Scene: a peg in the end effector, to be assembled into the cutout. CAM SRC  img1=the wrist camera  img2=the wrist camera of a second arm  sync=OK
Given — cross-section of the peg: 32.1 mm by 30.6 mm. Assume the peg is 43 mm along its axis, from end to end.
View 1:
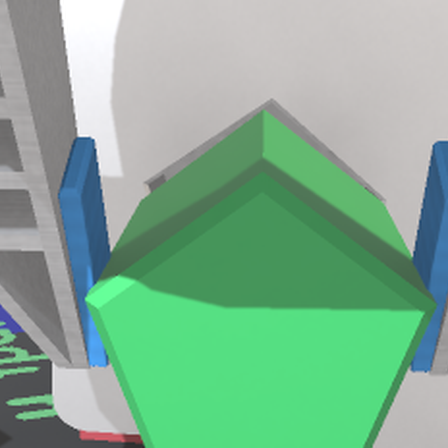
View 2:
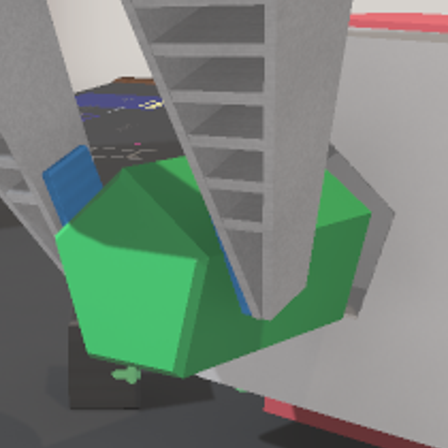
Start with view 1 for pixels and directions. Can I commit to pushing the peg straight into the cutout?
No. Twist the peg 3° clockwise, as seen from its tail end. Then slide it straight in.
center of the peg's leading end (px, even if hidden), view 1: (261, 238)
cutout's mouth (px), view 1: (261, 231)
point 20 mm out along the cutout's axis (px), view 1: (261, 268)
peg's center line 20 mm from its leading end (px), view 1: (260, 283)
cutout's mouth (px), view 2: (312, 229)
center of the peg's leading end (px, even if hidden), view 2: (298, 233)
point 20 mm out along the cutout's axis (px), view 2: (239, 246)
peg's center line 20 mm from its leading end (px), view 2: (223, 254)
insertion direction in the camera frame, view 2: [0.66, -0.19, 0.73]
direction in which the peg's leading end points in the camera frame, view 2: [0.66, -0.22, 0.72]
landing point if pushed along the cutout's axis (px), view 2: (312, 230)
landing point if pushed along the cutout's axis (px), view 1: (261, 231)
